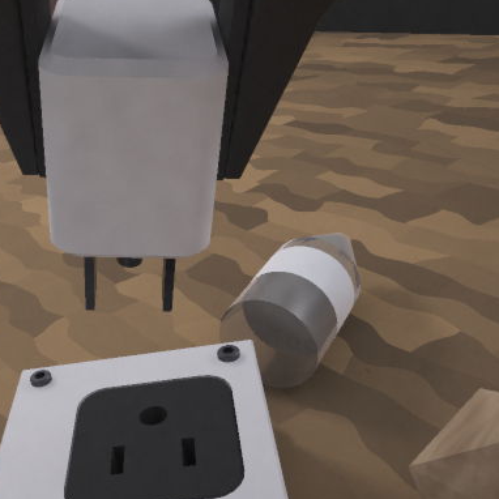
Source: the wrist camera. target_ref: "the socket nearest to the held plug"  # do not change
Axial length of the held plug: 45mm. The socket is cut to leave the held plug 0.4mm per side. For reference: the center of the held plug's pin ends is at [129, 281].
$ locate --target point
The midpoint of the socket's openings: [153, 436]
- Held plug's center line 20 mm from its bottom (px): [131, 180]
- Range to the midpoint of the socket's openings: 12.8 cm
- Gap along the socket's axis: 28.0 mm
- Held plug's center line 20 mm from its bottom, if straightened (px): [106, 173]
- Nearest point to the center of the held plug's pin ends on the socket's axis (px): [124, 305]
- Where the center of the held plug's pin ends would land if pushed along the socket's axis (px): [155, 407]

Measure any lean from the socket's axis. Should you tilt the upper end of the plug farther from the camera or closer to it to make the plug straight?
farther

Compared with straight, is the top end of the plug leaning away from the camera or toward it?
Toward

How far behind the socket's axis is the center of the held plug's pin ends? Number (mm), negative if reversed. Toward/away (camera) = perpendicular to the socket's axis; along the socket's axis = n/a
8.1

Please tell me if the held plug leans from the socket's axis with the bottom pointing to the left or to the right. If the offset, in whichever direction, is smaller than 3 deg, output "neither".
Left

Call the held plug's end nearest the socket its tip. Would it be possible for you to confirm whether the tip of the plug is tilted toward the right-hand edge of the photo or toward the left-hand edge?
It is tilted toward the left-hand edge.

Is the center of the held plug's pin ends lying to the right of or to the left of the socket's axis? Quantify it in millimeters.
1.7 mm right
